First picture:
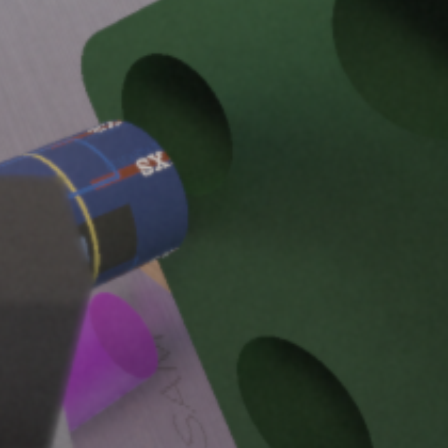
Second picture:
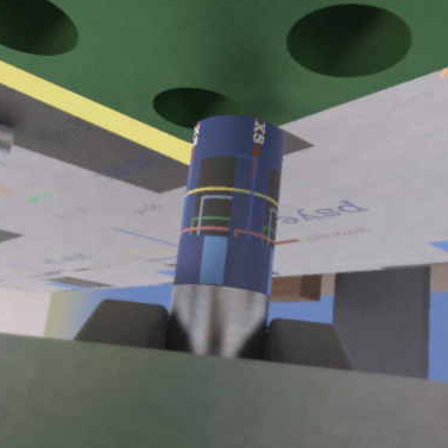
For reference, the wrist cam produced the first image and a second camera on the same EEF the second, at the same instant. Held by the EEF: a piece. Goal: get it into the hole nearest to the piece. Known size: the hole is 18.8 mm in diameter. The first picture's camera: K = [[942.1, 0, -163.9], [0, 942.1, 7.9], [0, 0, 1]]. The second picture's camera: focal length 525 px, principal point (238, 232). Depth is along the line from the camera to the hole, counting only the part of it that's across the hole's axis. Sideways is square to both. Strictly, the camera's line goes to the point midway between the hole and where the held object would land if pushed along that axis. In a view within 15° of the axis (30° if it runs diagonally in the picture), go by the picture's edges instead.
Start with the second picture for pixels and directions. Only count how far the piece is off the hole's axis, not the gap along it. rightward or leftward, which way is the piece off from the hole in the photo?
rightward
